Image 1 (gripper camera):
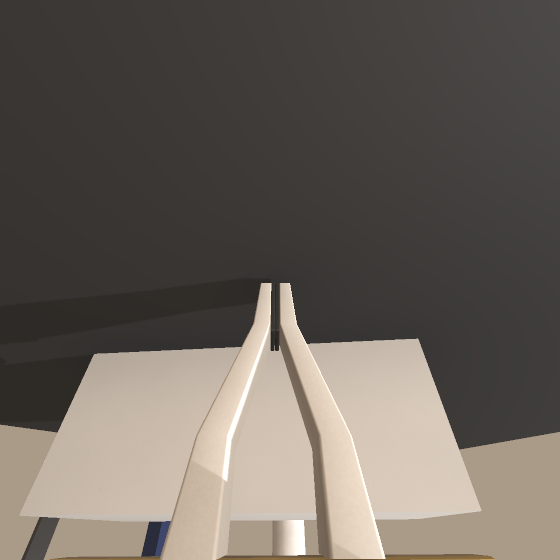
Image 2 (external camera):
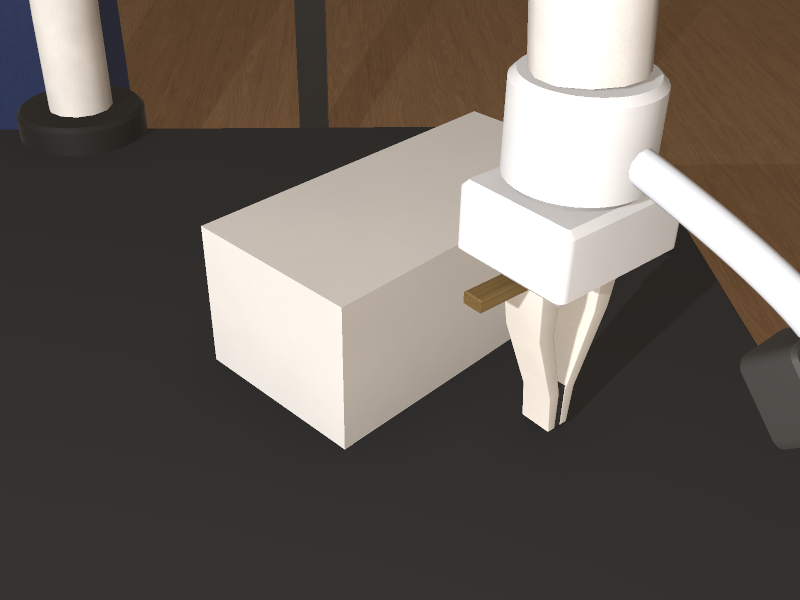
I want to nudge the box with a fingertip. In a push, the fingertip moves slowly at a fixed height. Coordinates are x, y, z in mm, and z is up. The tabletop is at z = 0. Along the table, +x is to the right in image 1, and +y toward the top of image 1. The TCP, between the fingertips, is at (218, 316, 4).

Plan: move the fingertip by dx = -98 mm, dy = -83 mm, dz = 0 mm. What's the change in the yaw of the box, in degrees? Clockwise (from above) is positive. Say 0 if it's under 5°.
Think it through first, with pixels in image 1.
The push goes from (275, 294) to (128, 374).
In image 1, it goes mostly left.
The center of mass is at (258, 438). Projected to the push's height, it's at (260, 384).
The push's line passes above the center of mass.
Pushing left, above the center of mass, turns it counterclockwise.
Answer: -16
